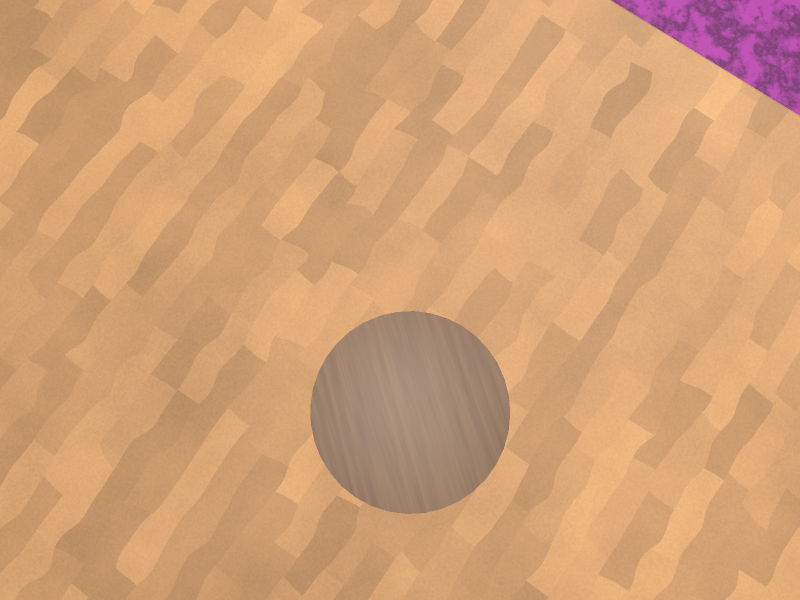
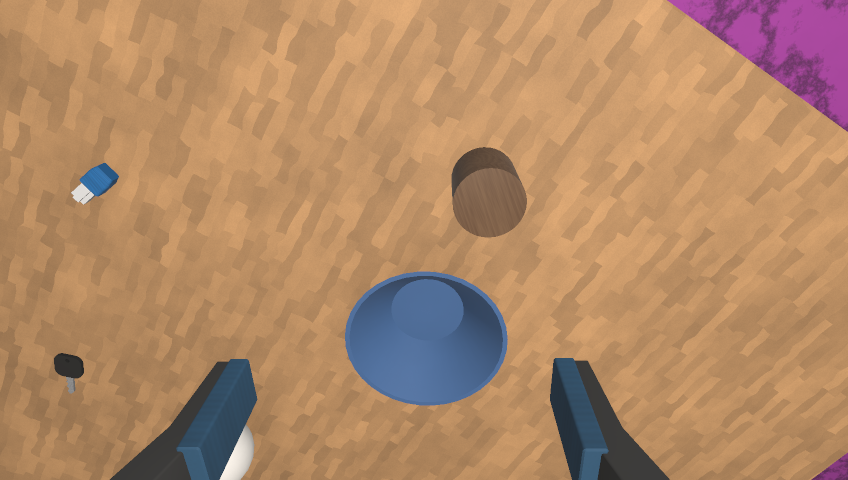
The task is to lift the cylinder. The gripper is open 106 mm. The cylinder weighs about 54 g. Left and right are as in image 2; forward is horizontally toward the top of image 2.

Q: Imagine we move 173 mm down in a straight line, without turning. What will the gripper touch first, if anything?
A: The cylinder
